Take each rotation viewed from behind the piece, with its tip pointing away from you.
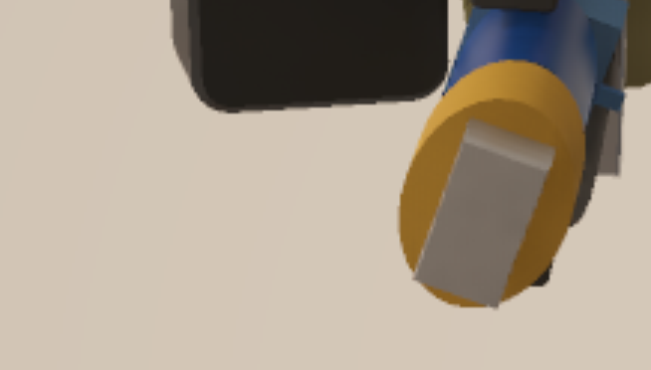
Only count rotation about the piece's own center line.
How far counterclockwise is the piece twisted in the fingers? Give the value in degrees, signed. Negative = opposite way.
17
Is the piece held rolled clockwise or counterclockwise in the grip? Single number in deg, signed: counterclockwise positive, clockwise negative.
17
